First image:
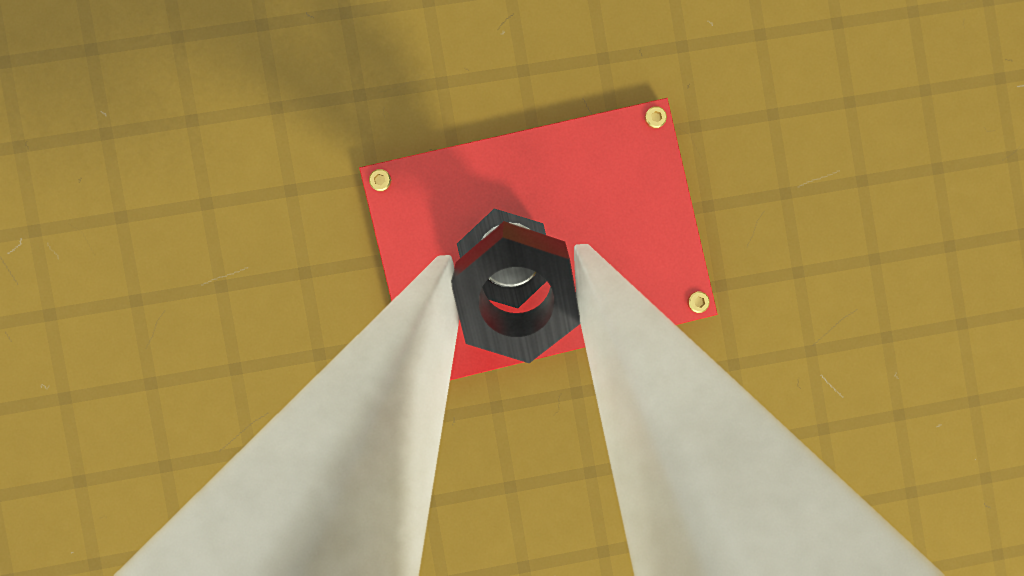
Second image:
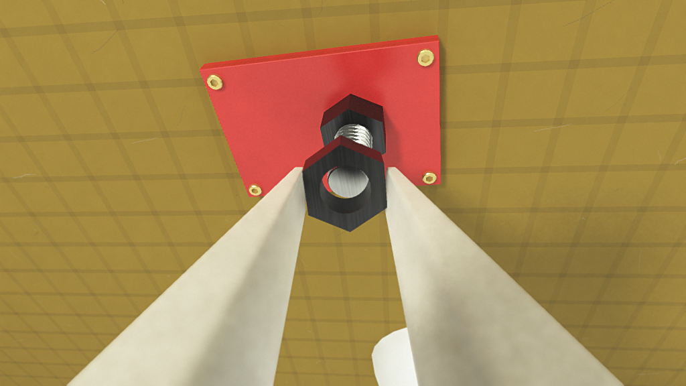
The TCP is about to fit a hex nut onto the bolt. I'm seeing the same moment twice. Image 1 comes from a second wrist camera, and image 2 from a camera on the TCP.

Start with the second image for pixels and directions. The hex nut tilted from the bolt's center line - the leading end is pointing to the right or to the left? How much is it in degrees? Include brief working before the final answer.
Leading end at (345, 176)
10 mm back along its center line: (345, 186)
If it were straight, that would be at (342, 195)
The difference has a component of 1.3 px to the right
At about 3.07 px/mm, that's 1.3 / 3.07 = 0.4 mm
Its tail end leans asin(0.4 / 10) = 2° that way, so its leading end points to the left
Final answer: 2 degrees left
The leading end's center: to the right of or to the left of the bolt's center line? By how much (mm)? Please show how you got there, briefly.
Leading end at (345, 176), bolt at (348, 182)
Gap along the axis ≈ 4.8 mm
Pushed straight on, it lands at (346, 168)
Its miss has a component of 3.6 px to the left
Scale that way ≈ 2.78 px/mm
Offset = 3.6 / 2.78 = 1.3 mm
Final answer: 1.3 mm left
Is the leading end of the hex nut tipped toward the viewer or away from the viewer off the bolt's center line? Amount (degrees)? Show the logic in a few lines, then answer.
If it were straight, the hex nut would be seen about 38° from end-on
It's seen about 18° from end-on
Its tail end leans 38 - 18 = 20° toward the viewer, so its leading end points away from the viewer
Final answer: 20 degrees away
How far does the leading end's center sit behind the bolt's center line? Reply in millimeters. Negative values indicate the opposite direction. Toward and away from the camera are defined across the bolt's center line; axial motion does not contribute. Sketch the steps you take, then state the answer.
Leading end at (345, 176), bolt at (348, 182)
Gap along the axis ≈ 4.8 mm
Pushed straight on, it lands at (346, 168)
Its miss has a component of 14.0 px toward the viewer
Scale that way ≈ 2.2 px/mm
Offset = 14.0 / 2.2 = 6.4 mm
Final answer: -6.4
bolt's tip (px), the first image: (510, 254)
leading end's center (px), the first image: (516, 281)
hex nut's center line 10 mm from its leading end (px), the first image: (516, 296)
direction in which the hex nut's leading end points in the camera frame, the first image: [0.00, -0.35, 0.94]
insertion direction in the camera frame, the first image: [-0.05, -0.01, 1.00]
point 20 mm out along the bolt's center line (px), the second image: (343, 220)
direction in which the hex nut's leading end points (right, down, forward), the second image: [0.00, -0.35, 0.94]
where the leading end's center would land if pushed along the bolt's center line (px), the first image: (515, 281)
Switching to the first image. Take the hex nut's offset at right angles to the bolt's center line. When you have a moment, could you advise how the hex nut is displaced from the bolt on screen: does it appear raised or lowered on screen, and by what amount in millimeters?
Lowered, 6.4 mm
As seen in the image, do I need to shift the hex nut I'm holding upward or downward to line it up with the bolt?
upward
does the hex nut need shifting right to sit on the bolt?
no
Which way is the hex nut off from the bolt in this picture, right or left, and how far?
Right, 1.2 mm
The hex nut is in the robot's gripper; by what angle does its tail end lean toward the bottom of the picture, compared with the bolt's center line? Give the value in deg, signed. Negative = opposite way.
20
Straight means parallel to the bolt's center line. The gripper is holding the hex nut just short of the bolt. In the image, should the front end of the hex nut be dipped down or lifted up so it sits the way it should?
down
